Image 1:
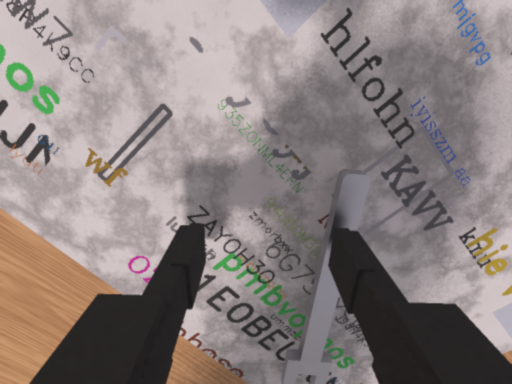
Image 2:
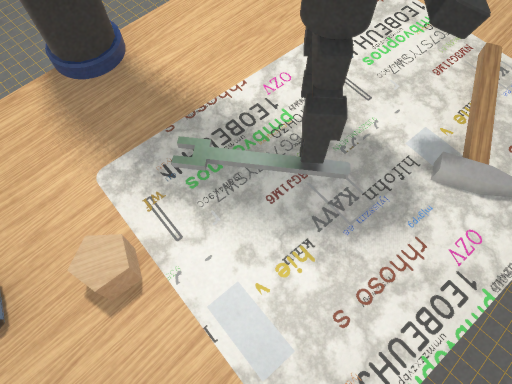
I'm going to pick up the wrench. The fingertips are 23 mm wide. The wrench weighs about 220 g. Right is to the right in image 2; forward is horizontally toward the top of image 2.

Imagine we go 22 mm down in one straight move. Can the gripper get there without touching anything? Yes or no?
No
